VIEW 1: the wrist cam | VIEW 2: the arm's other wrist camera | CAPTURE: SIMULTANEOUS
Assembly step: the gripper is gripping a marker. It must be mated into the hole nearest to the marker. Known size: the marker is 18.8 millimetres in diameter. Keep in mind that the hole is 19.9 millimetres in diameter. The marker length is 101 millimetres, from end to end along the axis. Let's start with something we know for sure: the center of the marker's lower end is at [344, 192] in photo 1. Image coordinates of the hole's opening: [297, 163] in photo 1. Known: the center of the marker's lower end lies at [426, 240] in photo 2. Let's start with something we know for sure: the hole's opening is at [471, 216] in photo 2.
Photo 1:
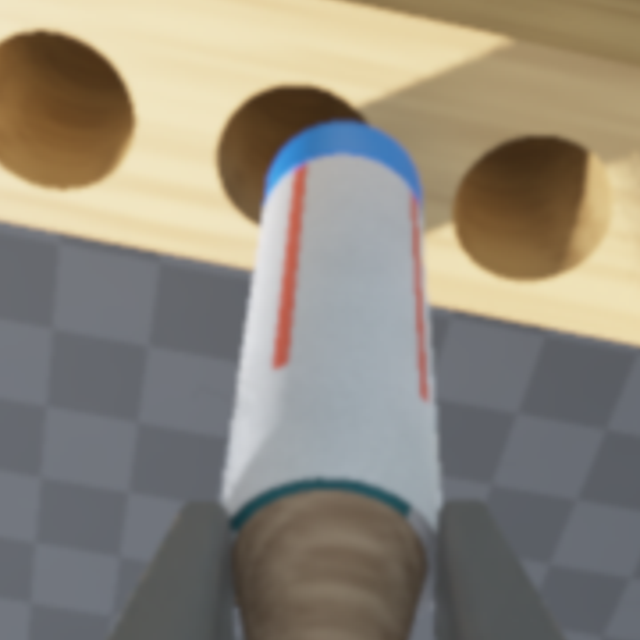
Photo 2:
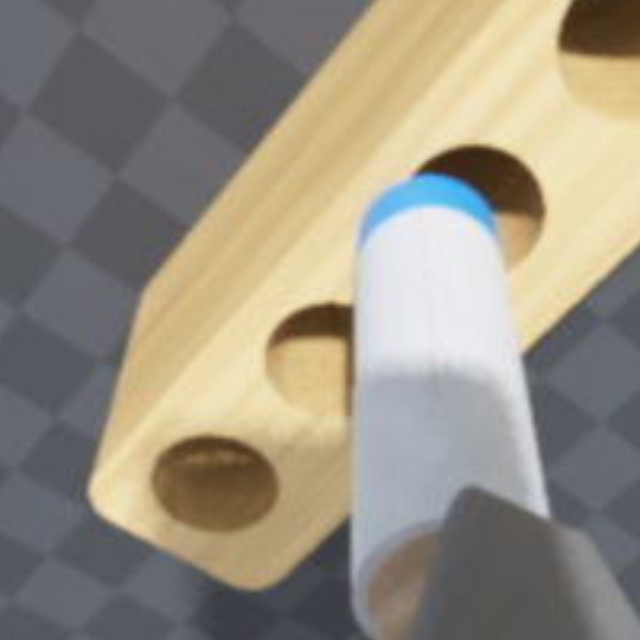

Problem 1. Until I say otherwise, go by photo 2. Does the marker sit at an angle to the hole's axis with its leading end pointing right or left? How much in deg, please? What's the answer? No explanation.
0°
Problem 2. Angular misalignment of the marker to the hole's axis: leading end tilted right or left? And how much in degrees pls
0°
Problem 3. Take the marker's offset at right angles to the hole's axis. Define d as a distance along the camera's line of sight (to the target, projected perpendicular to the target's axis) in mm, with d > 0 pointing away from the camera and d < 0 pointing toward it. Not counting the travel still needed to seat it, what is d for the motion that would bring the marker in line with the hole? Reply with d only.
-2
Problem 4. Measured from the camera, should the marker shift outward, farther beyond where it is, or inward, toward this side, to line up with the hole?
Inward
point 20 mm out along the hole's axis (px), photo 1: [289, 240]
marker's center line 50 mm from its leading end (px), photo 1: [334, 433]
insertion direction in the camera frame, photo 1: [0.03, -0.62, 0.78]
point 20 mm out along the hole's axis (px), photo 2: [483, 293]
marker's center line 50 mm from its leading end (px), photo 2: [445, 470]
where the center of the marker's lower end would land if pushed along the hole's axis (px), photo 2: [426, 239]
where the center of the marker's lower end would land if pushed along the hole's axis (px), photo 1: [344, 191]
